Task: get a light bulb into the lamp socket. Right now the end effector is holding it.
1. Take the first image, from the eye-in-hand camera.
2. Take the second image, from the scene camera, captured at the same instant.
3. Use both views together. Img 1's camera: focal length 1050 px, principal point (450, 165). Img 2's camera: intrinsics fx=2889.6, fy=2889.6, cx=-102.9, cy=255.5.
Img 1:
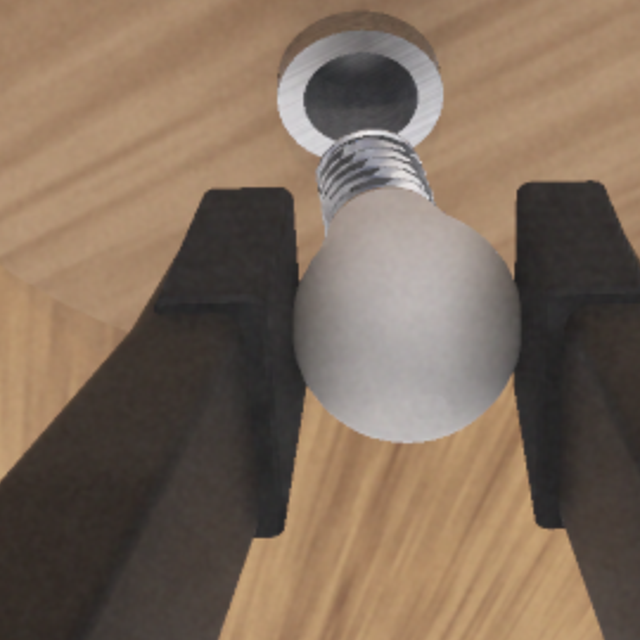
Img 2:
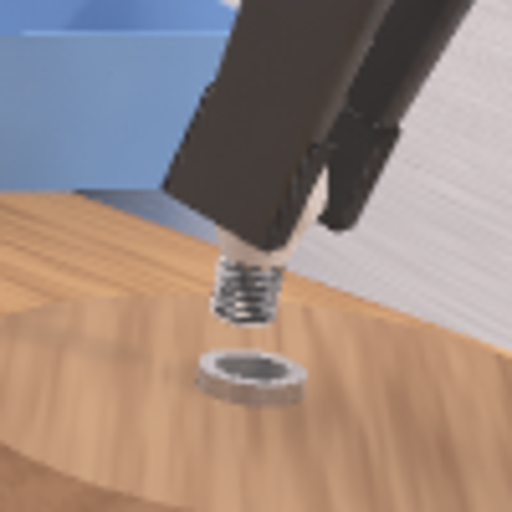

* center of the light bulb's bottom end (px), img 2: (242, 314)
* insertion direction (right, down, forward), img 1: [-0.12, -0.64, 0.76]
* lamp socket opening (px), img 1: (361, 100)

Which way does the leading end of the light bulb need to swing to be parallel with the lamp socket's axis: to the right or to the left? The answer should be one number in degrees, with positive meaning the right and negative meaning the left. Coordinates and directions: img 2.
3
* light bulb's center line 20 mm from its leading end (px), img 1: (393, 268)
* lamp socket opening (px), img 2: (252, 367)

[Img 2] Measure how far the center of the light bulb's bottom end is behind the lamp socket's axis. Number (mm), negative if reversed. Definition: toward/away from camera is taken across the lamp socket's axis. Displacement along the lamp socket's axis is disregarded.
1.3
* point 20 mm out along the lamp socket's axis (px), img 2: (264, 275)
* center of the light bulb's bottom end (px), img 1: (368, 171)
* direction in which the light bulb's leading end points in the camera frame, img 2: [-0.12, 0.90, 0.41]

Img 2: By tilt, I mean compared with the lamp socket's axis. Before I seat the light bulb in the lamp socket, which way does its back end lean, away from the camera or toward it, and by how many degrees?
Toward the camera, by 7 degrees.
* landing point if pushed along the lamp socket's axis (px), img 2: (236, 363)
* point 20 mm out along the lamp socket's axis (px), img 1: (370, 198)
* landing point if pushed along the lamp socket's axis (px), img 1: (364, 122)
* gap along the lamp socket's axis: 10.7 mm

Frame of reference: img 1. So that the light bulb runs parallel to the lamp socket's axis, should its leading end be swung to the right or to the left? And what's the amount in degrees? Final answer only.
5° right

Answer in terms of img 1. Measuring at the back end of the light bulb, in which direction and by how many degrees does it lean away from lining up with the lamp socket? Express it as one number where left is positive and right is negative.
-5°
